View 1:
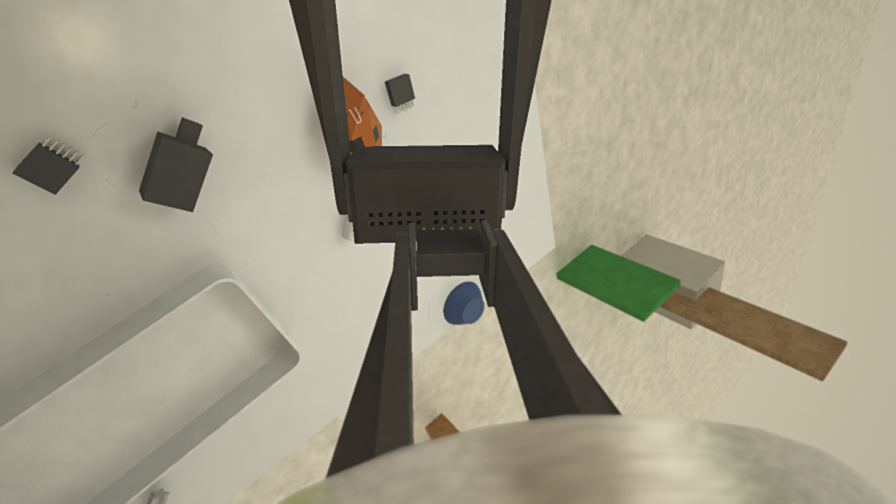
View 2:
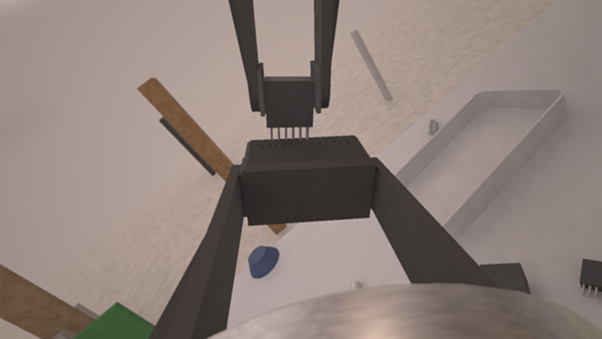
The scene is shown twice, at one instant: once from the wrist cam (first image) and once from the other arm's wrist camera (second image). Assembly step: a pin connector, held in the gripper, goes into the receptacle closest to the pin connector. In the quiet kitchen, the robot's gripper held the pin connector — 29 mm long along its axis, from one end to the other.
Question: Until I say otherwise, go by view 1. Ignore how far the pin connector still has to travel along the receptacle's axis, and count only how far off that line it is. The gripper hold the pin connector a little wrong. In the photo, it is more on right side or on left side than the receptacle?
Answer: Left side

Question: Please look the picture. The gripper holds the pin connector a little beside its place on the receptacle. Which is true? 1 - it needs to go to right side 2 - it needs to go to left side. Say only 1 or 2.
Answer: 1

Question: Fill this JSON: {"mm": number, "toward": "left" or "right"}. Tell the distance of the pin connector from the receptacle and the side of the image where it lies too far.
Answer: {"mm": 5.7, "toward": "left"}

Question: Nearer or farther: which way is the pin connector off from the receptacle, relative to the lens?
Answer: Farther

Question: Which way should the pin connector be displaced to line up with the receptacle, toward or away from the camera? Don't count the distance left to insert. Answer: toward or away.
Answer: toward

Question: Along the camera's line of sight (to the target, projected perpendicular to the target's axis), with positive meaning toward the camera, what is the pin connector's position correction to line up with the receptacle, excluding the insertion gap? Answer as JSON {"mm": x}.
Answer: {"mm": 4.6}

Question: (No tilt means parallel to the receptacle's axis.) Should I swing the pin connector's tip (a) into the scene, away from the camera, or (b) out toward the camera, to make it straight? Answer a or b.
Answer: b
